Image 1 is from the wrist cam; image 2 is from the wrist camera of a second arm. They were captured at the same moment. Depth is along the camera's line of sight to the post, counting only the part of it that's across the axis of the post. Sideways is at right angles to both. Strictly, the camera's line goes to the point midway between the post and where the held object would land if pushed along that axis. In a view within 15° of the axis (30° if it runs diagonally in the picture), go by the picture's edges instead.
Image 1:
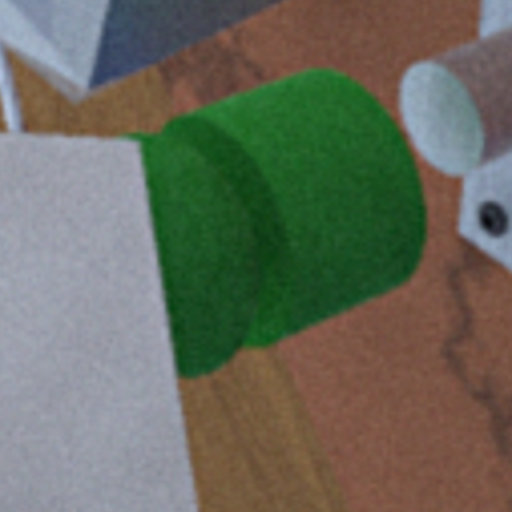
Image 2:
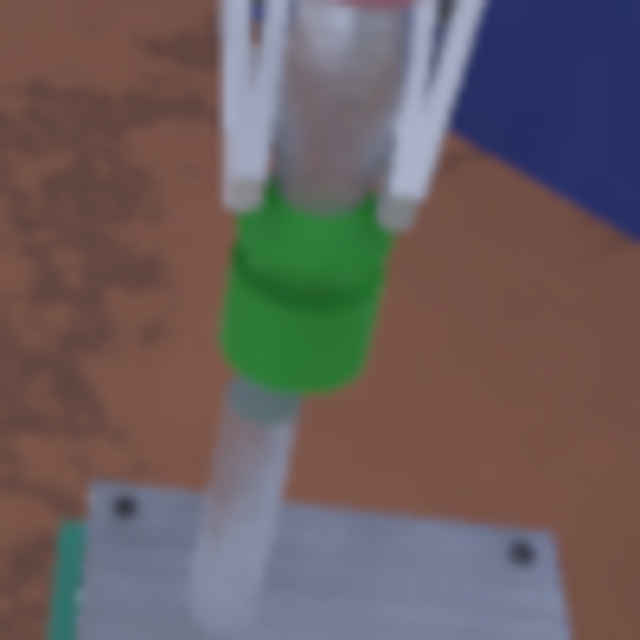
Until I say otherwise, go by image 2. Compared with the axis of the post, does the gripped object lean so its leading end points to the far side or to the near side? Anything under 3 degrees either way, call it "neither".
neither

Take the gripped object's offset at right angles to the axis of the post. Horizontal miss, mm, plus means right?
2.2 mm
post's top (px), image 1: (440, 118)
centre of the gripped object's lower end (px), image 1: (349, 177)
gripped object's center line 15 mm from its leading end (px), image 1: (207, 235)
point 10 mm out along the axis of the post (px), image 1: (353, 155)
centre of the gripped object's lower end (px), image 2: (292, 345)
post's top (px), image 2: (263, 398)
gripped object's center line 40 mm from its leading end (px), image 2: (341, 82)
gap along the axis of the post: 10.1 mm
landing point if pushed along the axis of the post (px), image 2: (280, 401)
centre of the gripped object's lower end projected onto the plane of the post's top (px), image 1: (437, 139)
